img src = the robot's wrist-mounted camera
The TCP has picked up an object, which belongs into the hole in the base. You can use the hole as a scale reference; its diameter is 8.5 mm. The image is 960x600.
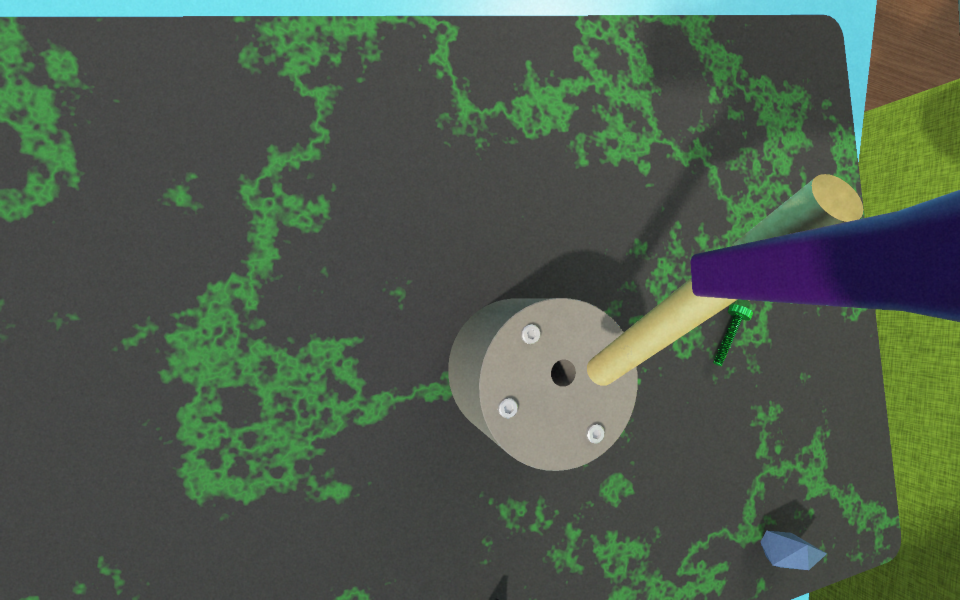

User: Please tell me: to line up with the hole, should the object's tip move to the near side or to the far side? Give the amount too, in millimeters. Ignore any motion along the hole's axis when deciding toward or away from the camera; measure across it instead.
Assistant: far side, 1.3 mm
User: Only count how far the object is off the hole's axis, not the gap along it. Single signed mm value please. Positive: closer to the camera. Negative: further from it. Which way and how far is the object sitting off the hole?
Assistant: 1.3
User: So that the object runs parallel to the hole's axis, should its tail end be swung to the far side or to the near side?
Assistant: far side
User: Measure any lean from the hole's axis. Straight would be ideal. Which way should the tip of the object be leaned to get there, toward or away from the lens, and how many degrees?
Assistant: Toward the lens, 9°
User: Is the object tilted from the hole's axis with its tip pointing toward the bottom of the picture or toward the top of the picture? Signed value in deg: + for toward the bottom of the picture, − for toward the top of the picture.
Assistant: +24
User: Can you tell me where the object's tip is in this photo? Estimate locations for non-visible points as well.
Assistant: (600, 370)
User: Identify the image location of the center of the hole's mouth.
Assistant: (563, 373)
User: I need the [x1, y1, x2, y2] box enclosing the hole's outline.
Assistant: [550, 359, 575, 386]
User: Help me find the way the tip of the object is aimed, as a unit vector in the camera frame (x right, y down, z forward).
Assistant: [-0.23, 0.43, 0.87]
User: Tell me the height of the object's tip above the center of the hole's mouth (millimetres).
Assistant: 24.0 mm
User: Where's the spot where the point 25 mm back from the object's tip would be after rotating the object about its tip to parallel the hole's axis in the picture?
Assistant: (656, 385)
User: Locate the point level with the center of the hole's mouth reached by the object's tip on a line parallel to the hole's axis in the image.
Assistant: (562, 361)
